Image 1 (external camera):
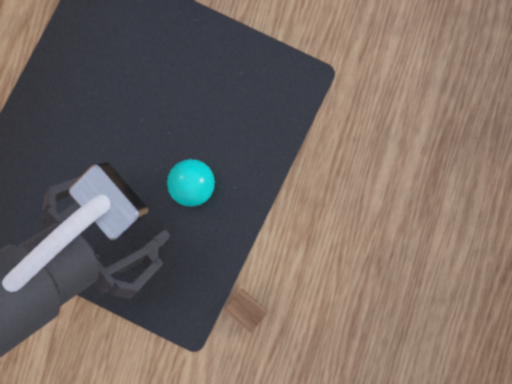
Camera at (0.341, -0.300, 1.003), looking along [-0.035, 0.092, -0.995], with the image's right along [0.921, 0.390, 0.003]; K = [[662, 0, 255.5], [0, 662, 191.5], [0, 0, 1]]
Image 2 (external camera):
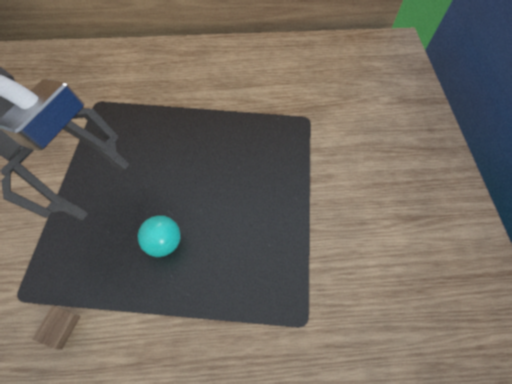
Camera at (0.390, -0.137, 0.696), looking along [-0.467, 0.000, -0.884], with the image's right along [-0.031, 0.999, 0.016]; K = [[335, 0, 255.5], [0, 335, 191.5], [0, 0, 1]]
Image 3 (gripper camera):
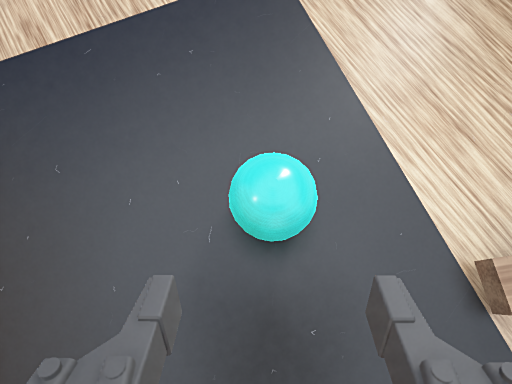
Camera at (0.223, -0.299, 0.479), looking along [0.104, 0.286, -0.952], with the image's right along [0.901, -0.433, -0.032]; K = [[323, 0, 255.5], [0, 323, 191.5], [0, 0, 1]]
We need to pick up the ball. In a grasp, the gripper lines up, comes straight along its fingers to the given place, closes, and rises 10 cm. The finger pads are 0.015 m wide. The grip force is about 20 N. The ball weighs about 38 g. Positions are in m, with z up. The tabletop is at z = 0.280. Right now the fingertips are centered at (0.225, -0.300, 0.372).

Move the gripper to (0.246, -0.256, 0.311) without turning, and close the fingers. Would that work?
Yes
